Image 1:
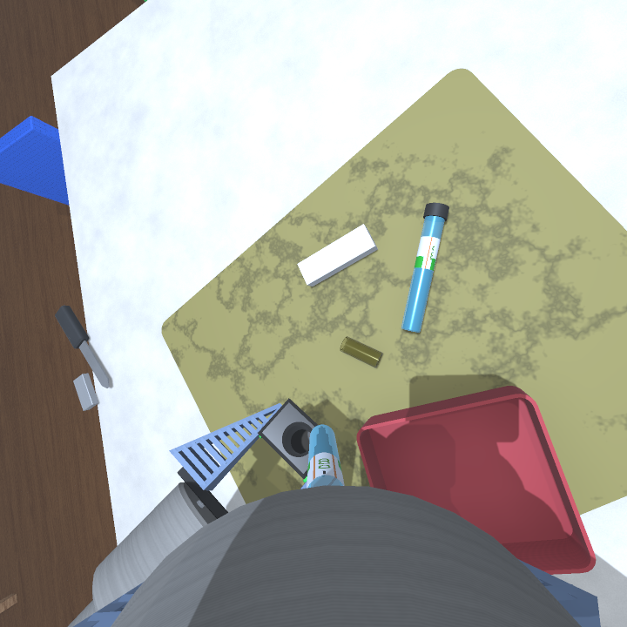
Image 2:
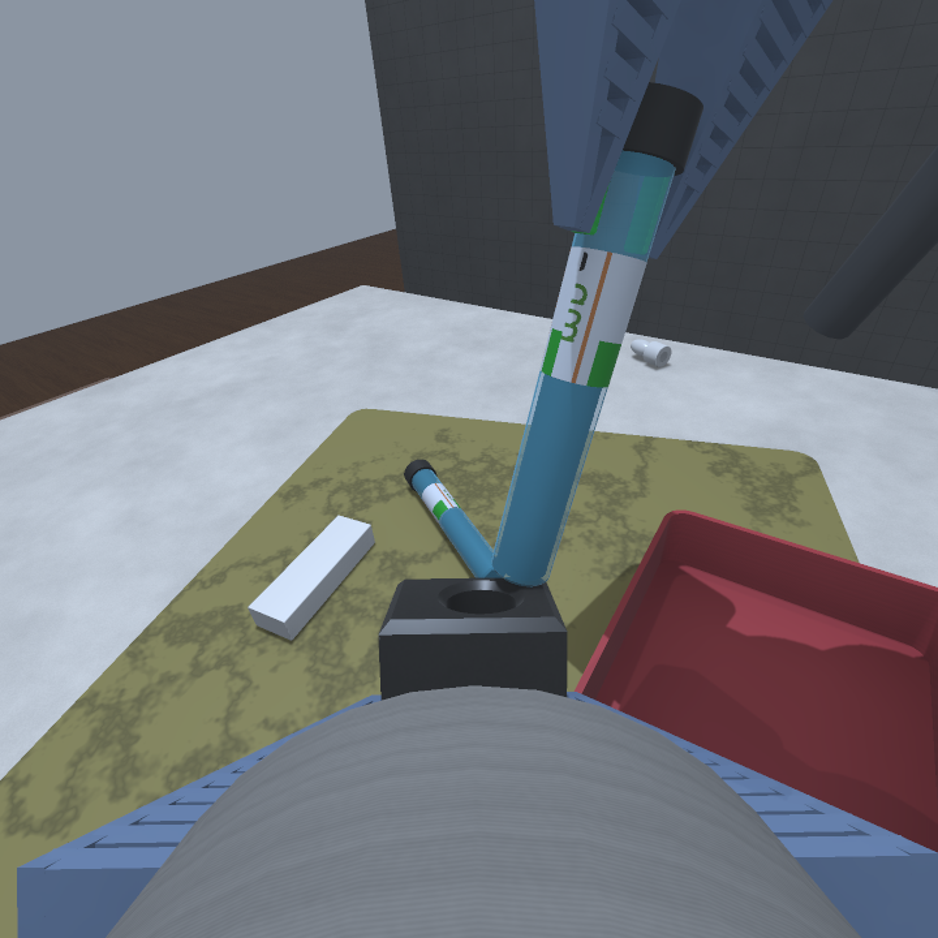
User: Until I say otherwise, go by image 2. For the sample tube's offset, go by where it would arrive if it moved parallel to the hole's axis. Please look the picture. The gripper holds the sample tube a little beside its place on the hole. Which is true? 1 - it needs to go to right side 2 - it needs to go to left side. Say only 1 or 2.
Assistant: 2

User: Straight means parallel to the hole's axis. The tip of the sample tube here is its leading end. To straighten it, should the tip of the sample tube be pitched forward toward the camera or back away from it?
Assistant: The tip should be pitched forward toward the camera.

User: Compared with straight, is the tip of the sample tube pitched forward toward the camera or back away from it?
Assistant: The tip is pitched back away from the camera.

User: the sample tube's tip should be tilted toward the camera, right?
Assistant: yes

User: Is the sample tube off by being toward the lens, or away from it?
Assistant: Away from the lens, 11.2 mm.

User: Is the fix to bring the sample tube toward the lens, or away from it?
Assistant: Toward the lens, 11.2 mm.

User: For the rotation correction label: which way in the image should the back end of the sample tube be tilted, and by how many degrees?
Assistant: Left, 13°
